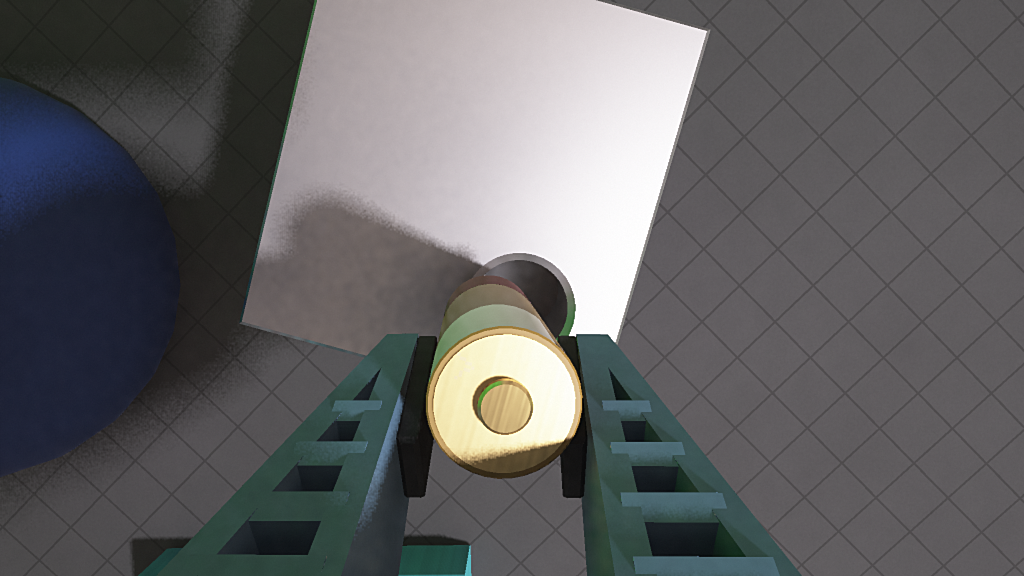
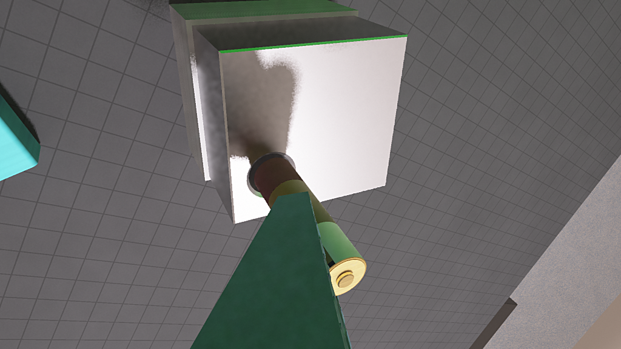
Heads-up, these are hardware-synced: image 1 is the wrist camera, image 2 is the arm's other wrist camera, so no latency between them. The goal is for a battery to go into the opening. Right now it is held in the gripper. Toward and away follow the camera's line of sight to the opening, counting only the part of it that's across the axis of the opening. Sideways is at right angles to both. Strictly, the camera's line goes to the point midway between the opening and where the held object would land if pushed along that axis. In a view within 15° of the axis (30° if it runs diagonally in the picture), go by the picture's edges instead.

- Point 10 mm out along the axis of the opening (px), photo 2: (282, 189)
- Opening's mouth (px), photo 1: (519, 309)
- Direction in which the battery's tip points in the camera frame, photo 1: [-0.07, -0.11, 0.99]
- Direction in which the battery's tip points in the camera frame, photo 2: [-0.44, -0.55, 0.71]

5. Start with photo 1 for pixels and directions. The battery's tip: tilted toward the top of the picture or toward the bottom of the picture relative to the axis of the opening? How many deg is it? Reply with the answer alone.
Up, 1°

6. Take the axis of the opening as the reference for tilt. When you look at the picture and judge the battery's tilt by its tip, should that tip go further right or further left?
The tip should go further right.

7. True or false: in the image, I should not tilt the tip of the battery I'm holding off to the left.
True
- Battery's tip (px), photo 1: (488, 318)

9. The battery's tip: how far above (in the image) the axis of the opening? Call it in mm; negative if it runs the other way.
-0.6

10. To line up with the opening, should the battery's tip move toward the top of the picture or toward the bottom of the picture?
Up
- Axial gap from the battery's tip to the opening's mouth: 6.6 mm
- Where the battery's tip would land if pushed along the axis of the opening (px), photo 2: (266, 165)
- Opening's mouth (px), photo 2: (271, 175)
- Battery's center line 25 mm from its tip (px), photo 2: (303, 218)
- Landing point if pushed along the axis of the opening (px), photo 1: (490, 312)
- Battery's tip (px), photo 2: (273, 174)
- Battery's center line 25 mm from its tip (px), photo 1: (494, 349)
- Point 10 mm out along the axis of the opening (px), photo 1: (518, 317)
